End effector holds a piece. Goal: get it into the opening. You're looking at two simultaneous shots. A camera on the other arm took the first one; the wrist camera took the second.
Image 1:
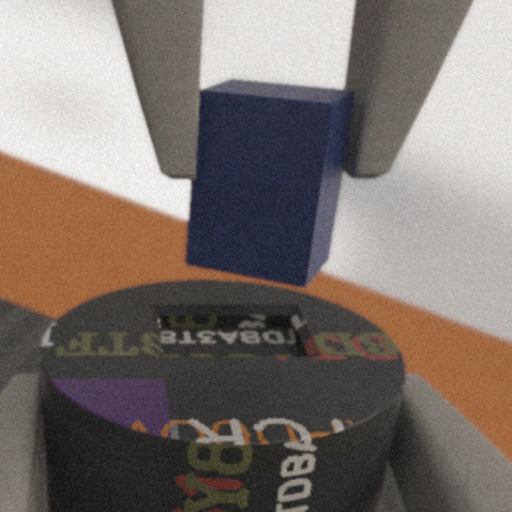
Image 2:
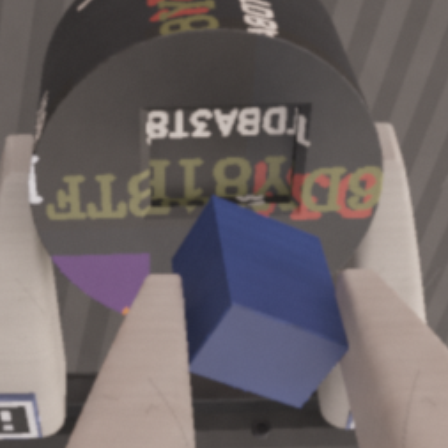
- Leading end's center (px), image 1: (257, 263)
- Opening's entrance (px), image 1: (231, 328)
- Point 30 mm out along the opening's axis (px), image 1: (244, 160)
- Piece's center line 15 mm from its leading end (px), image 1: (268, 170)
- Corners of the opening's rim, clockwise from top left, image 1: (158, 307), (290, 307), (312, 353), (164, 353)
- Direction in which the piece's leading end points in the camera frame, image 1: [-0.02, 0.86, 0.51]
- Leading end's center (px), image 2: (244, 247)
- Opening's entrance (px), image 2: (223, 163)
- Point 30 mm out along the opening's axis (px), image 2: (240, 271)
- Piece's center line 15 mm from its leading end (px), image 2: (256, 306)
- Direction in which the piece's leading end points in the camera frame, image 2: [-0.03, -0.65, 0.76]
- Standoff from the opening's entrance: 1.50 cm
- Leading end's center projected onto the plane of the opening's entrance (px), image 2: (235, 196)
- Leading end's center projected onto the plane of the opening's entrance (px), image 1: (249, 345)

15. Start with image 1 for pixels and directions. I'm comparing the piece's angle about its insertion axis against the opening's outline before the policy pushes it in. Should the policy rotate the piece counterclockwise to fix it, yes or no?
Yes.

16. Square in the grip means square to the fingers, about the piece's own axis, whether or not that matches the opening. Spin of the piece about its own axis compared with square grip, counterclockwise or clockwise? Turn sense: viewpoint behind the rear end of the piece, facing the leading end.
Clockwise

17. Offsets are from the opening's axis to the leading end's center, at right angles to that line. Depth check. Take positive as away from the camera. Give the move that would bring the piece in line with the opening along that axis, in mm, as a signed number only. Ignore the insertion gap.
+6.3

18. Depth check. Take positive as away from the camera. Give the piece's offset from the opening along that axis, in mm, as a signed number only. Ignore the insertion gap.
-6.3

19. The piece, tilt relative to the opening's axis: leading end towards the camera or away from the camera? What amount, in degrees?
0 degrees

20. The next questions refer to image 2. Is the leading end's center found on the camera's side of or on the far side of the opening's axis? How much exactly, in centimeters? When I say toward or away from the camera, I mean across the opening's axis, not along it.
0.72 cm to the far side

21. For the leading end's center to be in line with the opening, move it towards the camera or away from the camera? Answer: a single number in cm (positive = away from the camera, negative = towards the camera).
-0.72

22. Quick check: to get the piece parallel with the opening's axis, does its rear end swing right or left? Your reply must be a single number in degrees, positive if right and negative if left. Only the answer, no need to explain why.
-1
